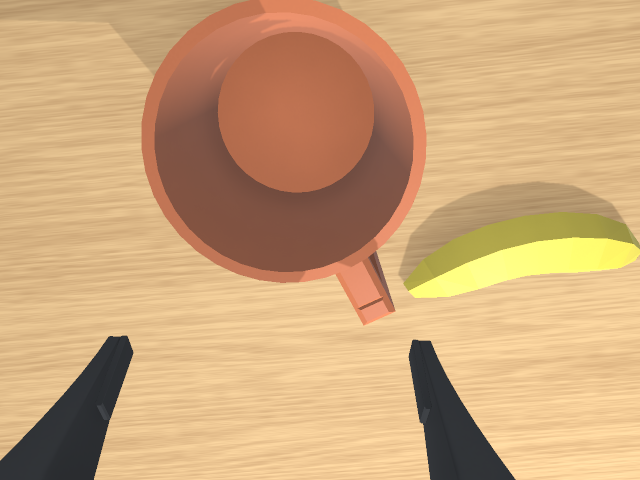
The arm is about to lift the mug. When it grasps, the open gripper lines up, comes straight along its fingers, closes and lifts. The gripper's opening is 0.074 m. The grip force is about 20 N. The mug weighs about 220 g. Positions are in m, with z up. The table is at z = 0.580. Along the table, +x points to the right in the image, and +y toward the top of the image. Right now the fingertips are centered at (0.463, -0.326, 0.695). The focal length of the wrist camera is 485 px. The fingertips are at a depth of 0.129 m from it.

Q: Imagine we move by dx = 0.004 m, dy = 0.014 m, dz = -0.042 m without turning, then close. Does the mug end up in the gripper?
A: Yes

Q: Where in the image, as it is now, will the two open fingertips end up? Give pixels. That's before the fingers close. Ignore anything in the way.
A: (180, 238) and (400, 242)

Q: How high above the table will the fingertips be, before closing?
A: 0.073 m

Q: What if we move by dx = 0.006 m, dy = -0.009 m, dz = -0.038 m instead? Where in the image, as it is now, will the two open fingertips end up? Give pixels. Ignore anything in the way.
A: (191, 304) and (405, 307)

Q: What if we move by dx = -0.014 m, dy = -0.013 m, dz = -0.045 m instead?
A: (142, 306) and (347, 309)

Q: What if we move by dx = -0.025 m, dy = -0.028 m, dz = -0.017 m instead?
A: (82, 391) and (315, 393)
